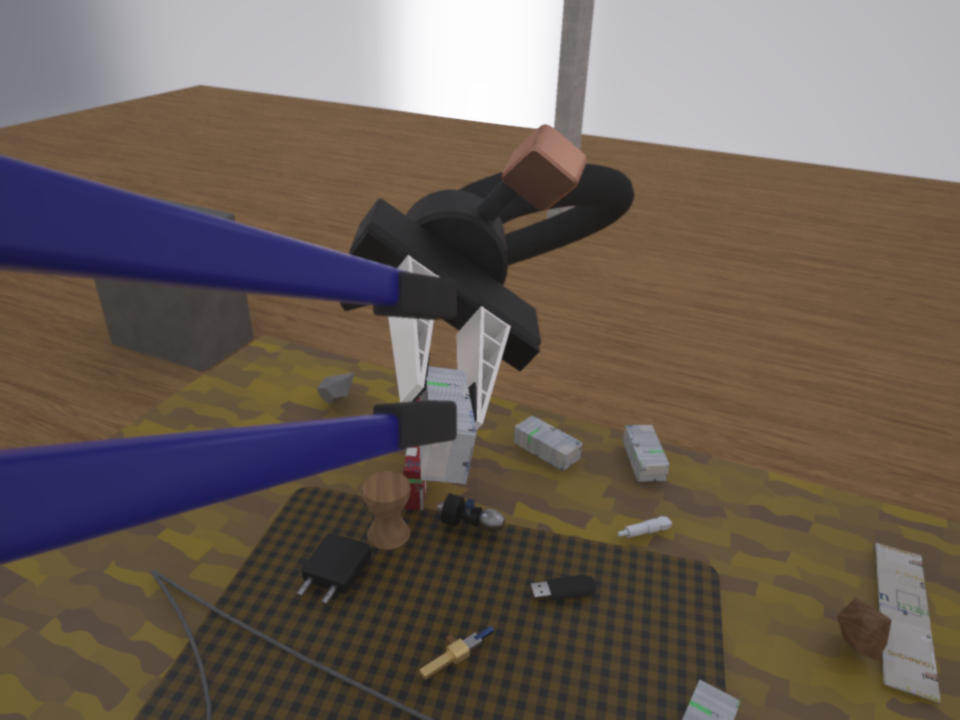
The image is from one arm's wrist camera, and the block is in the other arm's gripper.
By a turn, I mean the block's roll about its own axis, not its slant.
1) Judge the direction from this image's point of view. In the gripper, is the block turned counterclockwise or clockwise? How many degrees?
counterclockwise, 27.4°
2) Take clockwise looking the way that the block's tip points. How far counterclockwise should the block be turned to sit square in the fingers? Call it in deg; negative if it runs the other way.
+27.4
